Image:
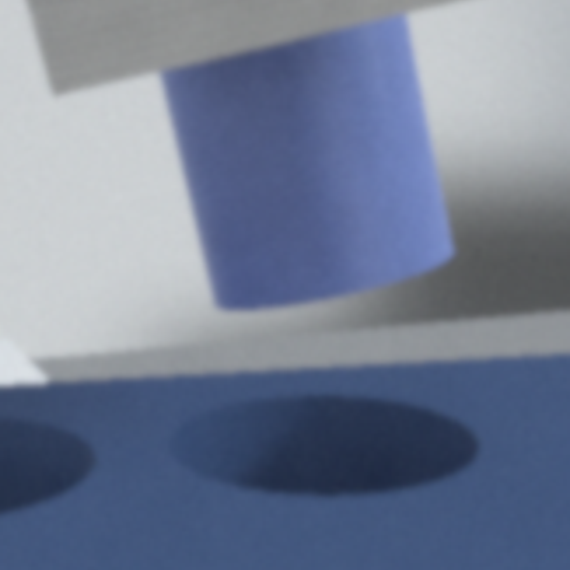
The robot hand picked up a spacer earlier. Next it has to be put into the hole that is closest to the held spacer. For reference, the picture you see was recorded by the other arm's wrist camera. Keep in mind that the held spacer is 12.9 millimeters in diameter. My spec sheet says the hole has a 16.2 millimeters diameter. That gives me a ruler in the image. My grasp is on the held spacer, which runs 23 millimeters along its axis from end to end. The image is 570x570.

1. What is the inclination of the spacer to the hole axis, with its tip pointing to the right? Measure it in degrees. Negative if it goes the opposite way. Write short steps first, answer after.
Tip at (332, 277)
10 mm back along its center line: (291, 87)
If it were straight, that would be at (334, 83)
The difference has a component of 42.8 px to the left
At about 19.6 px/mm, that's 42.8 / 19.6 = 2.2 mm
Its rear end leans asin(2.2 / 10) = 13° that way, so its tip points to the right
Answer: 13
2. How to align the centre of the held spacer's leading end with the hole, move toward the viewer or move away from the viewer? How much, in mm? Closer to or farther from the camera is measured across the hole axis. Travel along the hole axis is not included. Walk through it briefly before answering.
Tip at (332, 277), hole at (323, 441)
Gap along the axis ≈ 7.9 mm
Pushed straight in, it lands at (331, 419)
Its miss has a component of 21.7 px away from the viewer
Scale that way ≈ 5.87 px/mm
Offset = 21.7 / 5.87 = 3.7 mm
Answer: Toward, 3.7 mm
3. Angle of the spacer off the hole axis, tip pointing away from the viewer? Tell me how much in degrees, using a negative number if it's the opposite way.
-3
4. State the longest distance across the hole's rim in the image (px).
310 px
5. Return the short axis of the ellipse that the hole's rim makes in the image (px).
100 px
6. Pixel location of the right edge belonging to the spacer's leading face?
(452, 250)
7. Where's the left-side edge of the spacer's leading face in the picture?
(214, 303)
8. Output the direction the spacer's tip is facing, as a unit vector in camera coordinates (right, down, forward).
[0.22, 0.94, 0.26]
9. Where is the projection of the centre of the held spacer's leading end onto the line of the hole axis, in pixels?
(324, 293)
